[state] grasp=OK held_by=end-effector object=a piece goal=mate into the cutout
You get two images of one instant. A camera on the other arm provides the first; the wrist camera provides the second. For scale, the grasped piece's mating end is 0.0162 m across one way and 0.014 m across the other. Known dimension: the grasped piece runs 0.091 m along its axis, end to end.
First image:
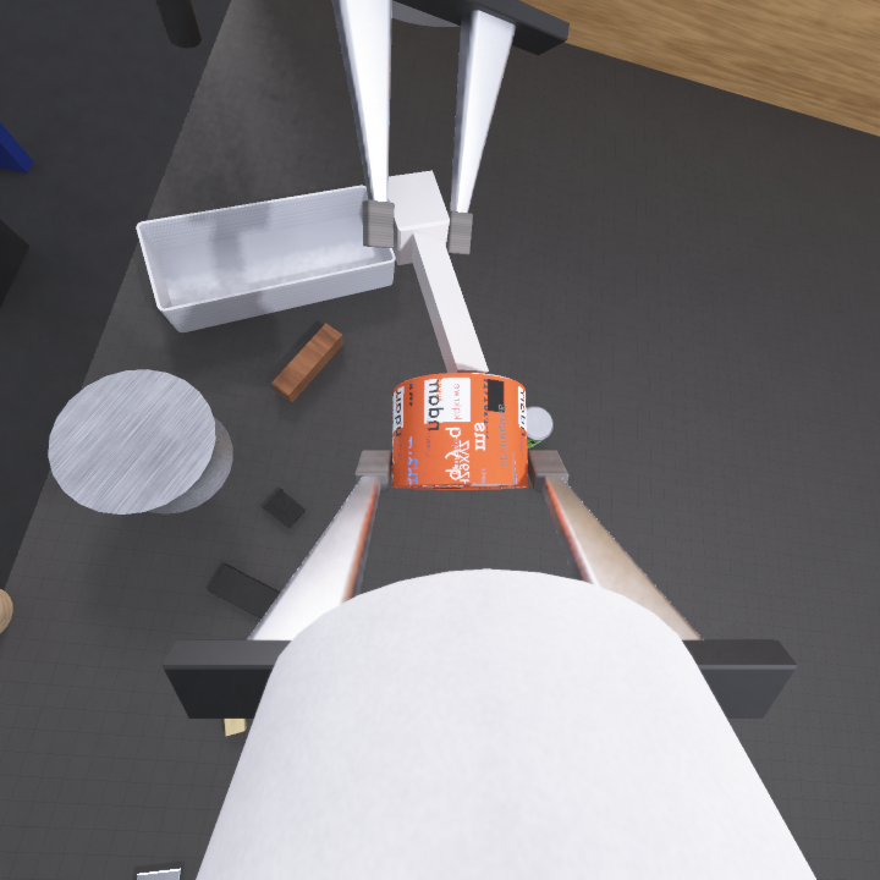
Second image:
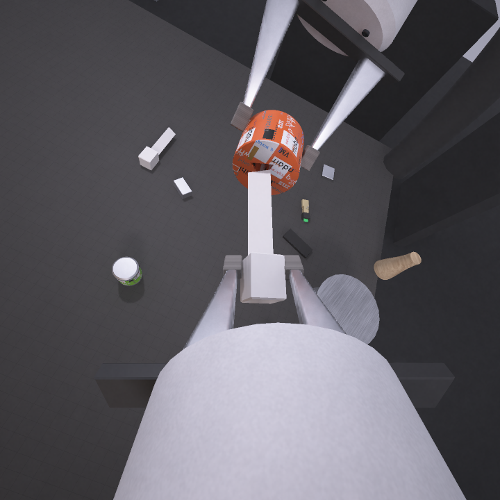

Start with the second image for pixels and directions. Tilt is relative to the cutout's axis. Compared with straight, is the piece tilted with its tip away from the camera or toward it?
It's tilted with its tip toward the camera.
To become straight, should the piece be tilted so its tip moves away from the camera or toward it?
It should be tilted so its tip moves away from the camera.
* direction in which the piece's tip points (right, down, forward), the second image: [0.00, -0.95, 0.31]
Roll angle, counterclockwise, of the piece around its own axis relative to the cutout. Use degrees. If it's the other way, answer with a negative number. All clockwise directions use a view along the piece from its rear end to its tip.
7
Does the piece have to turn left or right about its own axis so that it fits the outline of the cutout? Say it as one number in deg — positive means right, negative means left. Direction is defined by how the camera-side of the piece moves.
7
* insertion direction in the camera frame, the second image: [0.21, -0.84, 0.50]
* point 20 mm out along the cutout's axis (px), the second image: (256, 188)
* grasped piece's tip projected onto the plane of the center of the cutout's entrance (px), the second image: (261, 169)
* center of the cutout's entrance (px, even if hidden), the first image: (466, 392)
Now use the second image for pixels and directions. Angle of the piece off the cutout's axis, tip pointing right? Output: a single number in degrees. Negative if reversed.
-14
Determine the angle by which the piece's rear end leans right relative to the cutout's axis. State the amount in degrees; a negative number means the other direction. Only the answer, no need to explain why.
14
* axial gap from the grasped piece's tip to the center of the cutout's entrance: 6.5 mm
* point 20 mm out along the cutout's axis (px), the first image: (465, 343)
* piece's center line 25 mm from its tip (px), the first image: (448, 321)
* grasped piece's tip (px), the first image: (466, 376)
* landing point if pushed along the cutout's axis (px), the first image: (466, 392)
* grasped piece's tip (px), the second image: (260, 175)
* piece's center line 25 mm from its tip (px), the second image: (260, 205)
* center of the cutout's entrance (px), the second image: (261, 169)
